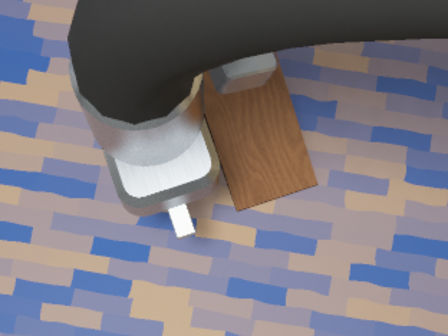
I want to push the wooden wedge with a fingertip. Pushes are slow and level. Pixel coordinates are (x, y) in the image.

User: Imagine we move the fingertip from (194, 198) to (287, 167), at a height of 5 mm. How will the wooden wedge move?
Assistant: It slides, and turns counterclockwise by about 45° (seen from above).

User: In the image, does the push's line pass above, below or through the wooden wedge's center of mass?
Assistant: Below it

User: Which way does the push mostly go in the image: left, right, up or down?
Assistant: right
